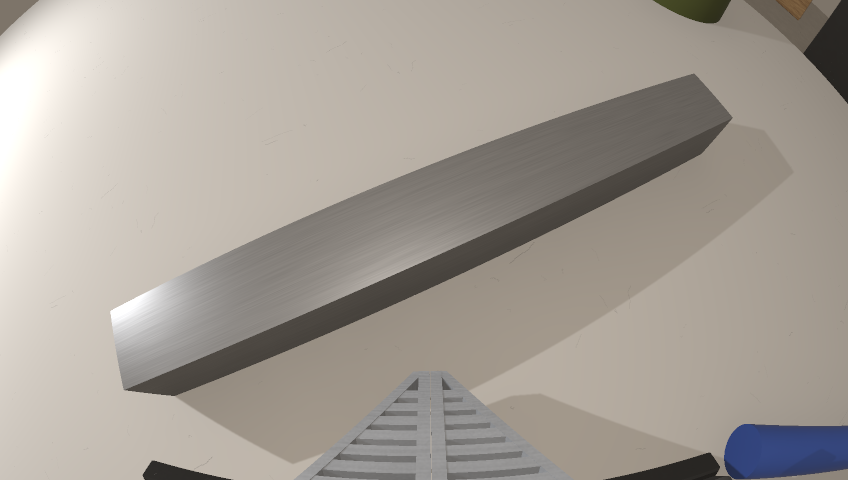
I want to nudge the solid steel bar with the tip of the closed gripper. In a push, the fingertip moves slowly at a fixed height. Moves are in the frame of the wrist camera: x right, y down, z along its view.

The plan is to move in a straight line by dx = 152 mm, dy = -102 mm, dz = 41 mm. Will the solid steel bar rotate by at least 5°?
No

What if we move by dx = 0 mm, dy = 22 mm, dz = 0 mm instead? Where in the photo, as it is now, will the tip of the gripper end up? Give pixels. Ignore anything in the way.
(429, 442)
